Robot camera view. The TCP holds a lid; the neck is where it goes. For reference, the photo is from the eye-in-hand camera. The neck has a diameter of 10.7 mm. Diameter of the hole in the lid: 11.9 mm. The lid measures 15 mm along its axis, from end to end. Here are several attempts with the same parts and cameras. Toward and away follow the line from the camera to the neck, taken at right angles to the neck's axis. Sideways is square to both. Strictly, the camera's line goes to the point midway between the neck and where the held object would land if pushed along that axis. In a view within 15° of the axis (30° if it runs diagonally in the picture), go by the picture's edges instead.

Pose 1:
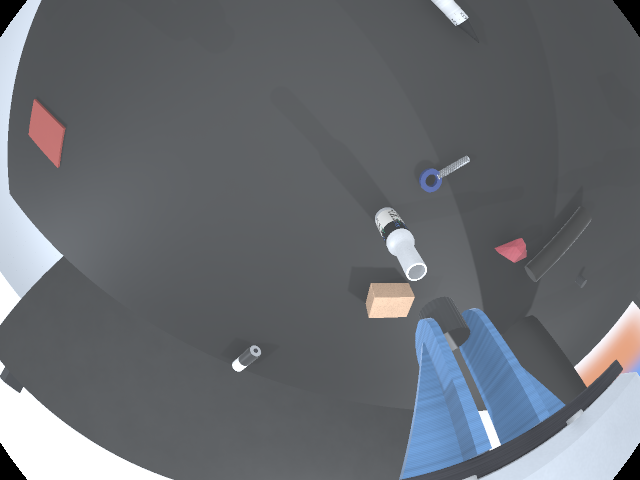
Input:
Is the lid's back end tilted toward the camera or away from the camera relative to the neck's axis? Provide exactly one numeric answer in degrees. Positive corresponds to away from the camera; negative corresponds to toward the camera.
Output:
0.0
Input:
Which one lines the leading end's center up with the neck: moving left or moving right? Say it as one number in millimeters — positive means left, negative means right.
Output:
+0.1
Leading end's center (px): [436, 311]
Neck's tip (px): [416, 272]
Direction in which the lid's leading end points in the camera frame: [-0.01, -0.50, 0.86]

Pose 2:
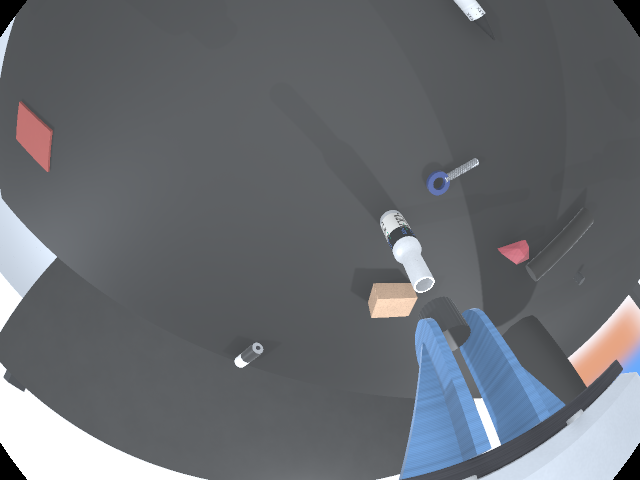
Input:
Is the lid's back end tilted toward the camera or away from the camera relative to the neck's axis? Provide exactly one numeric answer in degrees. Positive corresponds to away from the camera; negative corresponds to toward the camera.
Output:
-7.5
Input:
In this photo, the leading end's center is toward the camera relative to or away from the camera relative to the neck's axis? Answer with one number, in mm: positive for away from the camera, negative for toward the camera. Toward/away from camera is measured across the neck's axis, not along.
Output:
-5.4
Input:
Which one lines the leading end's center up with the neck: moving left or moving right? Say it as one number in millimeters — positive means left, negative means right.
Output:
0.0
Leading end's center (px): [436, 311]
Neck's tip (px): [424, 284]
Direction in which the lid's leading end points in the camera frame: [0.00, -0.44, 0.90]

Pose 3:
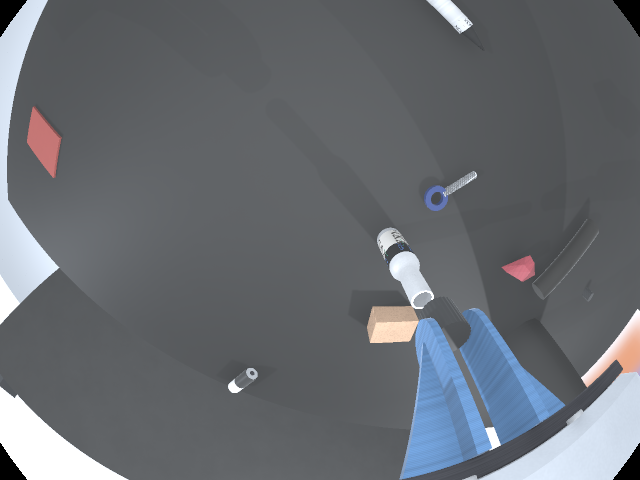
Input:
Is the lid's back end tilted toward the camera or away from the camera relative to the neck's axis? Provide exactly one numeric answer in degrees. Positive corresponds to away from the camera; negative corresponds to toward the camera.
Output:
-6.7
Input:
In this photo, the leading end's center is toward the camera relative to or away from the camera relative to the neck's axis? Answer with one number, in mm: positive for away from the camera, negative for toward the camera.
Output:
0.0
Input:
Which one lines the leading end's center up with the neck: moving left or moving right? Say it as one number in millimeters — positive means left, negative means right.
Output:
+2.9
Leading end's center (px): [437, 313]
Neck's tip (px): [422, 300]
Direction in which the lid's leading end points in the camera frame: [0.05, -0.34, 0.94]

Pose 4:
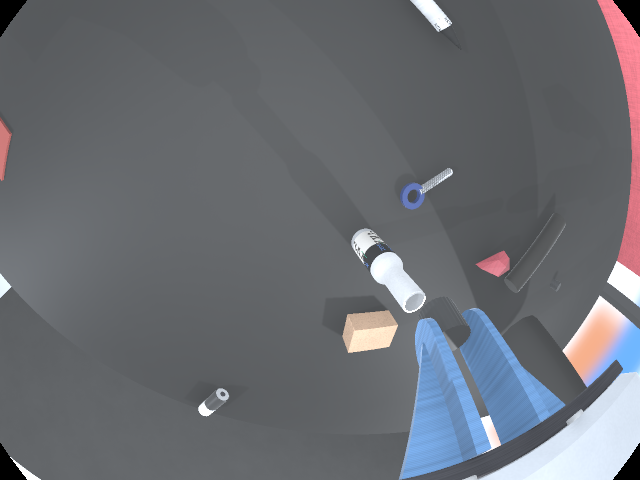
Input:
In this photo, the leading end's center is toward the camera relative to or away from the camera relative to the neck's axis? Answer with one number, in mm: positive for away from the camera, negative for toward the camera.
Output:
+6.2
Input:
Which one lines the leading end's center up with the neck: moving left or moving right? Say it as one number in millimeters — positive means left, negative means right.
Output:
+4.4
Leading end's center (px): [436, 311]
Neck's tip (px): [414, 302]
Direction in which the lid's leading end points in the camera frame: [0.00, -0.44, 0.90]

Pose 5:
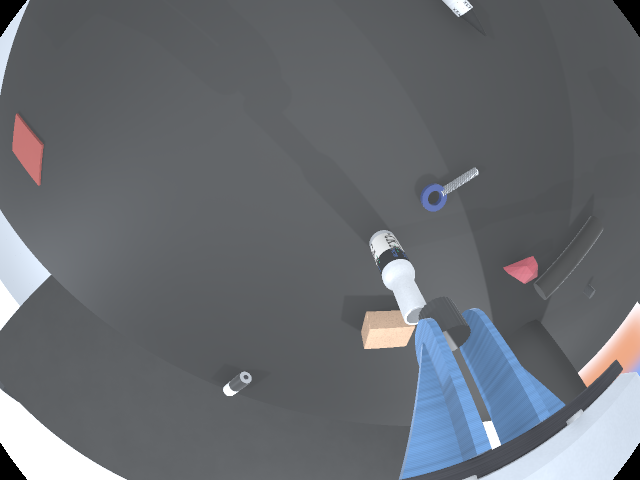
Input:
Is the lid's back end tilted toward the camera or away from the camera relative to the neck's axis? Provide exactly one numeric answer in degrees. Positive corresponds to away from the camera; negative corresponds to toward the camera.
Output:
-2.2
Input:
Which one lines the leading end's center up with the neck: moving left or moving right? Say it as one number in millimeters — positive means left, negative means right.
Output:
+7.6
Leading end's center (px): [436, 311]
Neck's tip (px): [417, 316]
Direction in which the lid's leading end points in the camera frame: [0.00, -0.44, 0.90]

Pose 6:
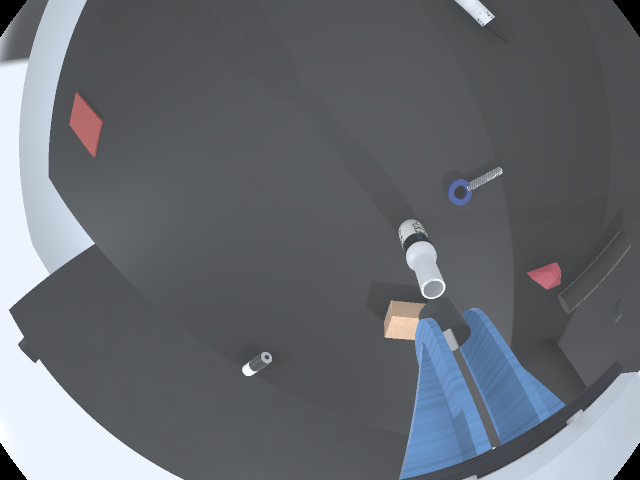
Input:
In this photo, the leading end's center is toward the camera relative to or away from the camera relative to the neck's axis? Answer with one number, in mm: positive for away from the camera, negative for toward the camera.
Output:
+3.9
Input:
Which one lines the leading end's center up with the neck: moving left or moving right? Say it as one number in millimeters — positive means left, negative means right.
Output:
-1.7
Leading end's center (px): [436, 311]
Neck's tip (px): [433, 289]
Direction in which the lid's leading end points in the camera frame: [0.00, -0.44, 0.90]

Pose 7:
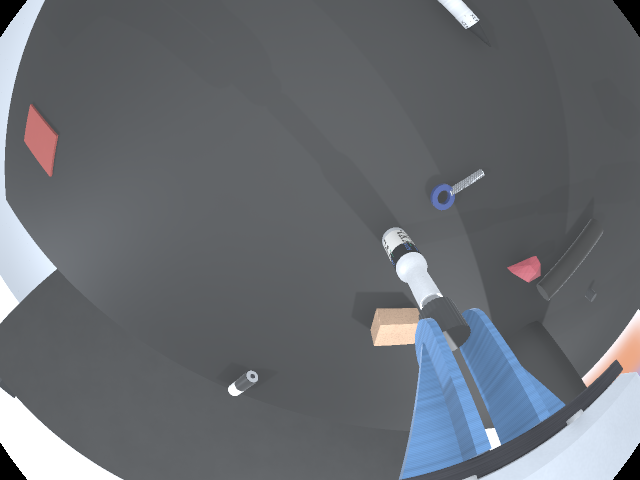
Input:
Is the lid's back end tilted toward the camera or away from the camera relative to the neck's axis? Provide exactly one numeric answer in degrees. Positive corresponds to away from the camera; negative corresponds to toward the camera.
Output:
0.0
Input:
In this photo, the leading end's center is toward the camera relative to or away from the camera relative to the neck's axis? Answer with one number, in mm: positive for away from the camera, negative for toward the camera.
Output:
0.0
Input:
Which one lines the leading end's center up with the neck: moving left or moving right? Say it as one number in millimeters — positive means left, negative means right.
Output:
0.0
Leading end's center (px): [436, 311]
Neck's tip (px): [431, 302]
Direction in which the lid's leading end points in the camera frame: [0.00, -0.44, 0.90]
